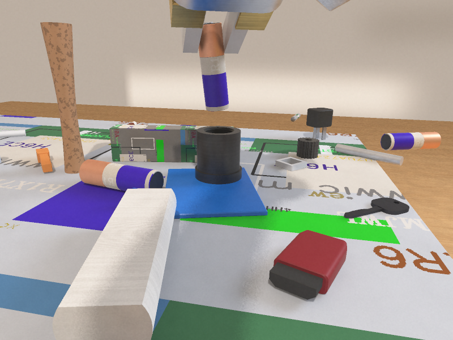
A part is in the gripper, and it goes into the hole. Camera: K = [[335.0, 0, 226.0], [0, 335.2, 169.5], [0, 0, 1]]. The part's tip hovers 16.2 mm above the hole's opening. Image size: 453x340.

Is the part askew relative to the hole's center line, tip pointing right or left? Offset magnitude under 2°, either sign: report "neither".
right

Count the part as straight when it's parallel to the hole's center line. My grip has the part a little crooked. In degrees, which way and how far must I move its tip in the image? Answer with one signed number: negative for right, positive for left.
6.4°

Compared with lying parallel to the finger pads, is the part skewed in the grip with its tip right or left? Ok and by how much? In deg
right, 7.5°

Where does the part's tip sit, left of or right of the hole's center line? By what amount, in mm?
left, 1 mm

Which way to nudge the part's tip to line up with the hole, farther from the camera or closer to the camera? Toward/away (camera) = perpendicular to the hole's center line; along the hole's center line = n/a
closer
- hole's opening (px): (218, 130)
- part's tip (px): (217, 108)
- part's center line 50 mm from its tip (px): (211, 49)
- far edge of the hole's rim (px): (218, 127)
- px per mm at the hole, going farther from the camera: 0.2
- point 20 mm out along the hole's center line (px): (219, 106)
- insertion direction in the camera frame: [-0.02, 0.95, 0.32]
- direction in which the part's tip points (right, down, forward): [0.09, 0.90, 0.42]
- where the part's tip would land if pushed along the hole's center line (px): (217, 126)
